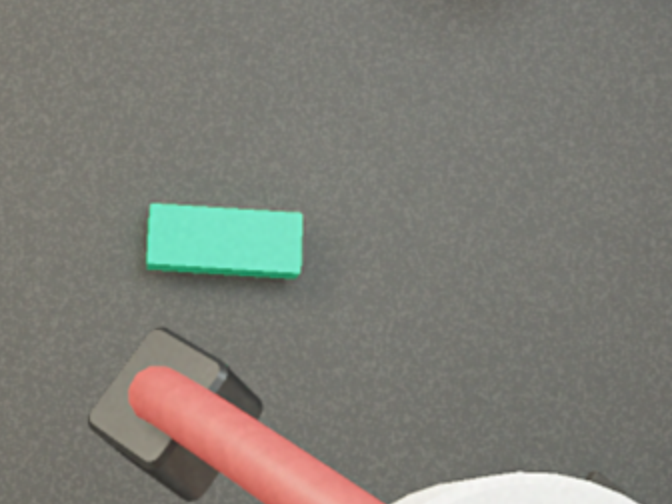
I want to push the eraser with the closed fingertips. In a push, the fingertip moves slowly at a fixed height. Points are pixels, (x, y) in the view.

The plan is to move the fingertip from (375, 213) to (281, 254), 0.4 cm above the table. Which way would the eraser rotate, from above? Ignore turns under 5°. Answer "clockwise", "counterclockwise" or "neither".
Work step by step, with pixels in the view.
In the view, it goes mostly left.
The center of mass is at (223, 241).
The push's line passes below the center of mass.
Pushing left, below the center of mass, turns it clockwise.
Answer: clockwise
